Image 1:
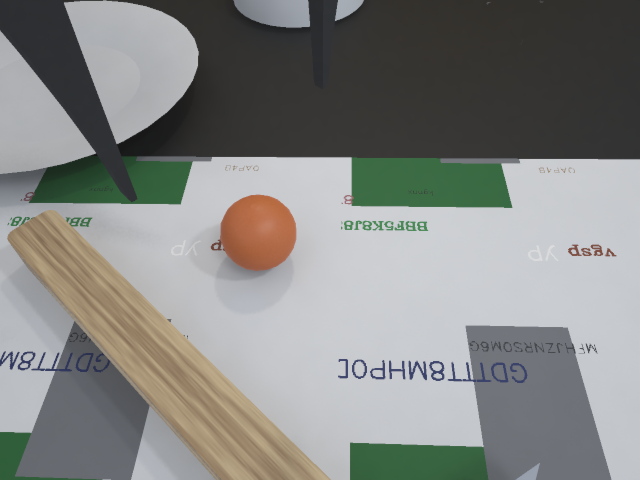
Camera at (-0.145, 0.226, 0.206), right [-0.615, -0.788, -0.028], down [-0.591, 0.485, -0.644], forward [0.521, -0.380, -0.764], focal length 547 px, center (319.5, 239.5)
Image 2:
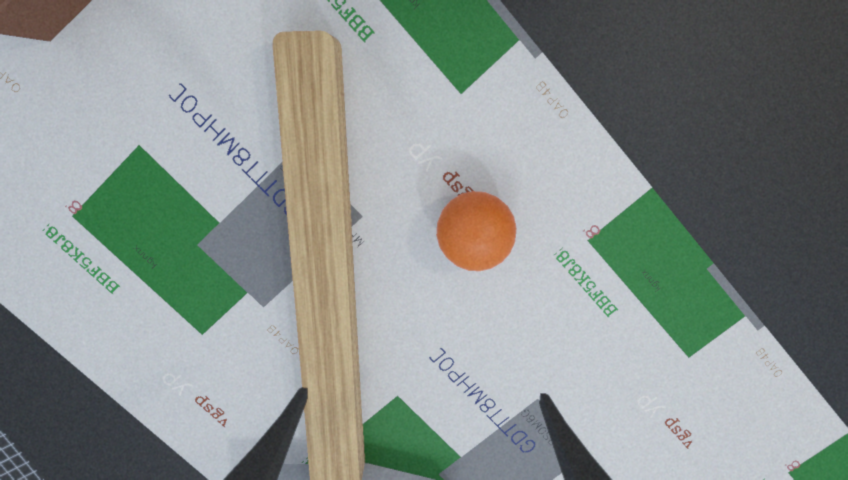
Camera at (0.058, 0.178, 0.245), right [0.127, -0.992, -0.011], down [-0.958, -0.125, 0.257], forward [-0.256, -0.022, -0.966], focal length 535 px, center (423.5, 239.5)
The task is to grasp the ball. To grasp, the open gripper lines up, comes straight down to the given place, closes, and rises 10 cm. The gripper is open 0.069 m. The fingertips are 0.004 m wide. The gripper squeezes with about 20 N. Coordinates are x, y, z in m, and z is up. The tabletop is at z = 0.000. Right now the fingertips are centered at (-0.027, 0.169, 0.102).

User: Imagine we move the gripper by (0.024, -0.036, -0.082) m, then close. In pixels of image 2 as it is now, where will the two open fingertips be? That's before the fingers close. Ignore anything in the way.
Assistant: (436, 254) and (594, 257)

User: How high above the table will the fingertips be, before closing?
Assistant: 0.020 m

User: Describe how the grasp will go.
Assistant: It slips out as the fingers close.
